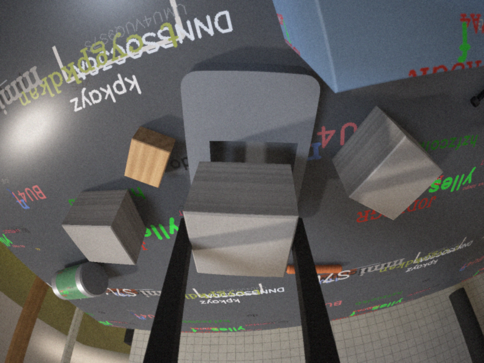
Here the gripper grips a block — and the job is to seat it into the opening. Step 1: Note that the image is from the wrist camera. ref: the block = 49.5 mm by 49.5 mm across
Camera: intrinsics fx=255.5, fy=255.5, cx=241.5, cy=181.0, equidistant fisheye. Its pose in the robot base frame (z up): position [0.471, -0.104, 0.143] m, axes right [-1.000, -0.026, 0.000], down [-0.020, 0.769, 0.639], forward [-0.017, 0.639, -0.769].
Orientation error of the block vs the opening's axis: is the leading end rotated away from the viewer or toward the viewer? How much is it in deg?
away, 2°

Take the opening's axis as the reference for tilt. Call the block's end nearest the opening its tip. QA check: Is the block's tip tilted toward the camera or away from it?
The tip is tilted 2° away from the camera.

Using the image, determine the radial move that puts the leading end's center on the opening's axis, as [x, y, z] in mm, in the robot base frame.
[-4.6, -5.0, 0.0]

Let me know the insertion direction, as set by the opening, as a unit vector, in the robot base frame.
[0.00, 0.00, -1.00]

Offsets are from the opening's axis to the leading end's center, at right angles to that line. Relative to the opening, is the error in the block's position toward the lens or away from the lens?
Away from the lens

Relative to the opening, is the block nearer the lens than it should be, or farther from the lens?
Farther

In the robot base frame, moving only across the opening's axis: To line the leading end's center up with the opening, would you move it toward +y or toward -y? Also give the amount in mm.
-y, 5.0 mm

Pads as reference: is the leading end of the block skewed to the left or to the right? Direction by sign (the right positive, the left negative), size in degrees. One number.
+3

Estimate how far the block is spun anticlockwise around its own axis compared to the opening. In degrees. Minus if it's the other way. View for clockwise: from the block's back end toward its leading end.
+1

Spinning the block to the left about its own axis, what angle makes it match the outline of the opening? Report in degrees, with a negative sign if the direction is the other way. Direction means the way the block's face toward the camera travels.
-1

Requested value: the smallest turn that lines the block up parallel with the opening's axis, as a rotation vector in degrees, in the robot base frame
[-2, -3, 0]

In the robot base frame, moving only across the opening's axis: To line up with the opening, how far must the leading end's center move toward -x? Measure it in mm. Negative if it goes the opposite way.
+4.6

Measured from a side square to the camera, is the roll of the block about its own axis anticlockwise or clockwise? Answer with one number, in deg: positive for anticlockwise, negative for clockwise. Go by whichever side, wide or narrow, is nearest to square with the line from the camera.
+3

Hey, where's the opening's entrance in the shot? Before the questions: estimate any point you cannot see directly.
x=252, y=176

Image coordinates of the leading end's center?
x=244, y=196

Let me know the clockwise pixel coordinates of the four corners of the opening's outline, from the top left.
x=209, y=140, x=298, y=143, x=286, y=205, x=213, y=204

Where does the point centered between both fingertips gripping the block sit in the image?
x=241, y=221

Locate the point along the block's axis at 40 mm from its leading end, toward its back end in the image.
x=240, y=250

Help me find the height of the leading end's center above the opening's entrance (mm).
12.7 mm

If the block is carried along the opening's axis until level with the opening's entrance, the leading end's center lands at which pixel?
x=244, y=182

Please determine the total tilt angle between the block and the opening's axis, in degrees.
4°
